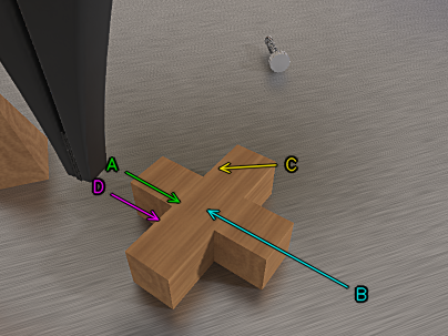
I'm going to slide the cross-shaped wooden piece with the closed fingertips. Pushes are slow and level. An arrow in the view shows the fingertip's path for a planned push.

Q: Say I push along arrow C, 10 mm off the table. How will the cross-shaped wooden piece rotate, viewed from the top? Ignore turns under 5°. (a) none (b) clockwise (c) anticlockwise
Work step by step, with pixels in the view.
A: The push goes from (276, 165) to (220, 168).
In the view, it goes mostly left.
The center of mass is at (208, 218). Projected to the push's height, it's at (208, 223).
The push's line passes above the center of mass.
Pushing left, above the center of mass, turns it counterclockwise.
Answer: c
